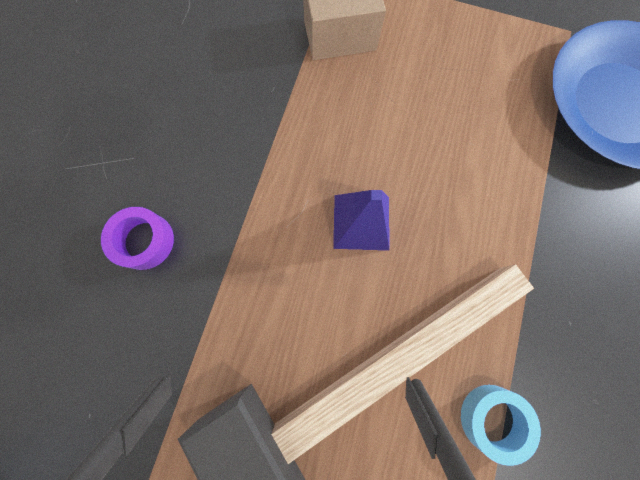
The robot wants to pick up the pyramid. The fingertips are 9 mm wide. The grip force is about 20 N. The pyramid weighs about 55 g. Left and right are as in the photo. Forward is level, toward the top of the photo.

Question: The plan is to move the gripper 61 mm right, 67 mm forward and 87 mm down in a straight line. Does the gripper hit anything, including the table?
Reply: No
